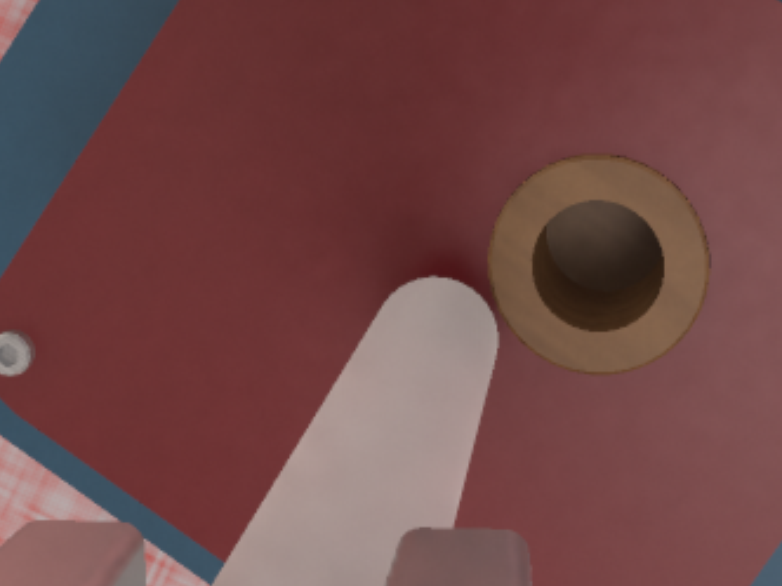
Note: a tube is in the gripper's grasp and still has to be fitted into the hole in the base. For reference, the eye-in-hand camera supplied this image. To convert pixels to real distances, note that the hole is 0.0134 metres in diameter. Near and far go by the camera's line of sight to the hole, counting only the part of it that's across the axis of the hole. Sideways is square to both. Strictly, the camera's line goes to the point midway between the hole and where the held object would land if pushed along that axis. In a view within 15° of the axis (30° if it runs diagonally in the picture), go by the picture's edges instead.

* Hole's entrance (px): (597, 266)
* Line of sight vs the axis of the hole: 14°
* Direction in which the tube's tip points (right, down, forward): [0.03, -0.03, 1.00]
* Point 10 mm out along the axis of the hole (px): (592, 291)
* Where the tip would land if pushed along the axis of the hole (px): (443, 325)
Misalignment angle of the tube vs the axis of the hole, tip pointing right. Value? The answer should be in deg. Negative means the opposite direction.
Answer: -3
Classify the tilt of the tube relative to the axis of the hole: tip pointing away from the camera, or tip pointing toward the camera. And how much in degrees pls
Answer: Away, 1°
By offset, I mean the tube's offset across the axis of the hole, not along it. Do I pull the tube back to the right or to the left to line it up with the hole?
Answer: right
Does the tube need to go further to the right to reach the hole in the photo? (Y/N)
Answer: Y
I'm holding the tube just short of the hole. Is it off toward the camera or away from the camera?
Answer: It's off away from the camera.
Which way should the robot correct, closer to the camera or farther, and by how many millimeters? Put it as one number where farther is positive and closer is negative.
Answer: -12.1 mm
